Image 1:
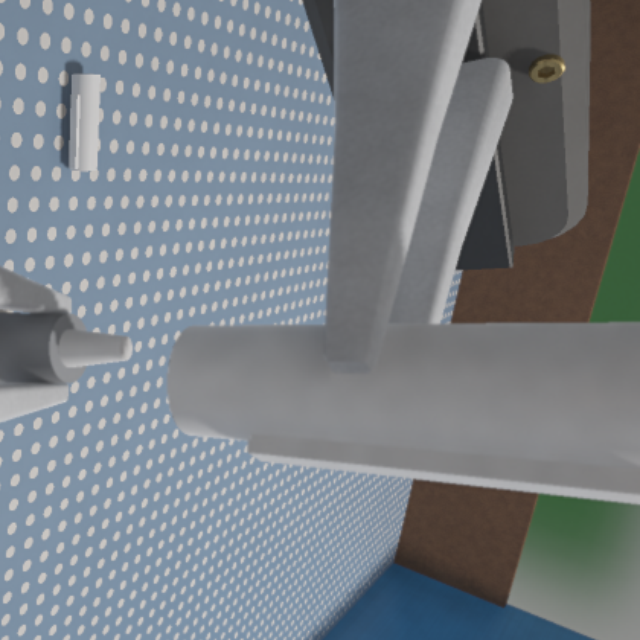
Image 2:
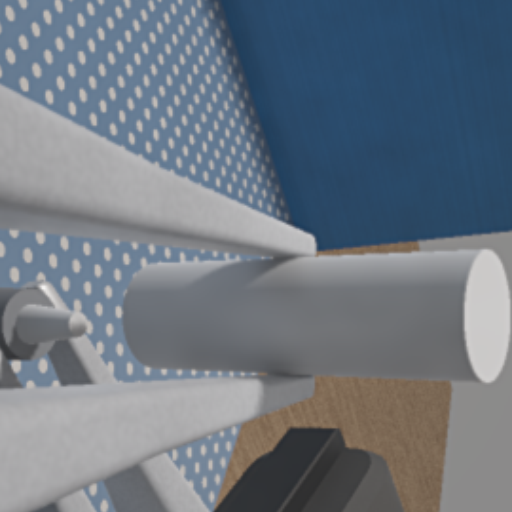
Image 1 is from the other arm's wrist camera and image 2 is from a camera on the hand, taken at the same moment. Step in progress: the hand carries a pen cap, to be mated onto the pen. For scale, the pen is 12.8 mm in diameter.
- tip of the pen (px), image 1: [126, 348]
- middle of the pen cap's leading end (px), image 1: [192, 380]
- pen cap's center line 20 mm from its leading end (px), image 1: [335, 386]
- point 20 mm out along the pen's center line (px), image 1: [250, 348]
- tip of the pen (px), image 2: [78, 324]
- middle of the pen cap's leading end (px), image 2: [156, 316]
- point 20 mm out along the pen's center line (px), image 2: [178, 325]
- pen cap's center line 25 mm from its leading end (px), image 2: [297, 316]
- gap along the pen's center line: 12 mm
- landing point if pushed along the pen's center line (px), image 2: [100, 316]
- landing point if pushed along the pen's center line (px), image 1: [121, 378]

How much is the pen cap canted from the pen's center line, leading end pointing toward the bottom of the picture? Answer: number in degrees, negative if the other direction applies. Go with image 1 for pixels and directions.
-1

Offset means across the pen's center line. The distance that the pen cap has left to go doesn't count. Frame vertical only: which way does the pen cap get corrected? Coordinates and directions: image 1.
Toward the top

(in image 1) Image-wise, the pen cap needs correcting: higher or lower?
Higher

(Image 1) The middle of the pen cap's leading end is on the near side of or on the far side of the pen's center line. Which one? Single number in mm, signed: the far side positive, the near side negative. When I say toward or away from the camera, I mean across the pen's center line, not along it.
-1

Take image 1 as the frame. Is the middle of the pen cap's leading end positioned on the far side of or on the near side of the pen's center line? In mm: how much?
1 mm to the near side

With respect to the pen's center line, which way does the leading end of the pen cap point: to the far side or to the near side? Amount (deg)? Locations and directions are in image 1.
1° to the far side

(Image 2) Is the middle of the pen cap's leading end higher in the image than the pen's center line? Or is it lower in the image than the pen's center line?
higher

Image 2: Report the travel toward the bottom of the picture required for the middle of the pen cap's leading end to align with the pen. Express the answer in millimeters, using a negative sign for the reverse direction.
1
